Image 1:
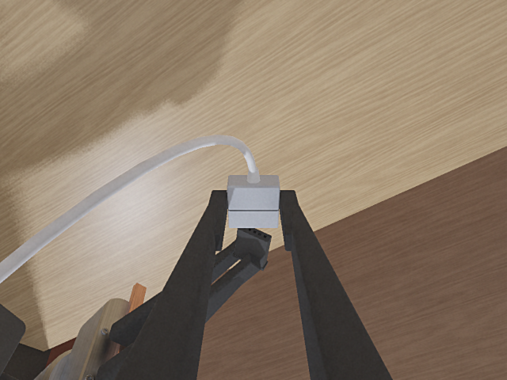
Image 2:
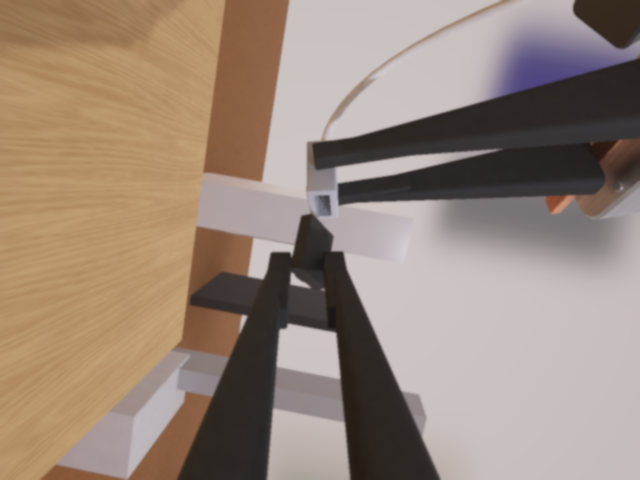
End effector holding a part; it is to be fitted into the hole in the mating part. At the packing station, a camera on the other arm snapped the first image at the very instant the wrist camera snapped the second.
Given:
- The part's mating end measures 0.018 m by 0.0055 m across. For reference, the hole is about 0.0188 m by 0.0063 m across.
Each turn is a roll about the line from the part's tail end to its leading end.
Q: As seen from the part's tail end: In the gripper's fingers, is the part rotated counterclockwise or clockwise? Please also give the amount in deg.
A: counterclockwise, 31 degrees
